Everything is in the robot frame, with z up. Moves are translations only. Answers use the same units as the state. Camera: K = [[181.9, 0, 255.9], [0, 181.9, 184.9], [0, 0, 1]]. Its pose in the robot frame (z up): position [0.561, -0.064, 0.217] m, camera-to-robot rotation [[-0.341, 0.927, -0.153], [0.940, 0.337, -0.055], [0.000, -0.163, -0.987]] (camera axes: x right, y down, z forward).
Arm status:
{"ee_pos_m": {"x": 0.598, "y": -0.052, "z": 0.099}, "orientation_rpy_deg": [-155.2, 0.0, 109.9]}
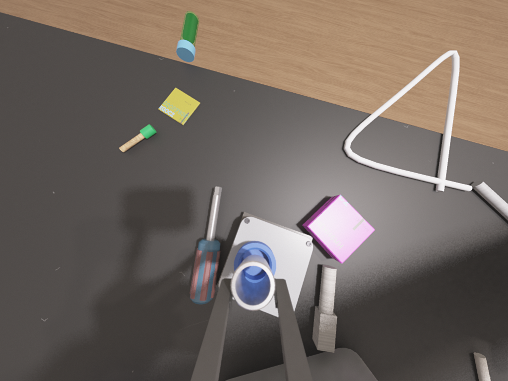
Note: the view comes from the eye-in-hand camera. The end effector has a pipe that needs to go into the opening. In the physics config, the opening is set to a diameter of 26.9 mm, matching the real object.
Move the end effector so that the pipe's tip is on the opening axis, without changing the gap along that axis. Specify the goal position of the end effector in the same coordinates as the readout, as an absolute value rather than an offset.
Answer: {"x": 0.599, "y": -0.051, "z": 0.099}

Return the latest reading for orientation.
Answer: [-155.2, 0.0, 109.9]

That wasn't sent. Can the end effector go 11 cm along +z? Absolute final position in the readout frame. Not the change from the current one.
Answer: {"x": 0.598, "y": -0.052, "z": 0.209}
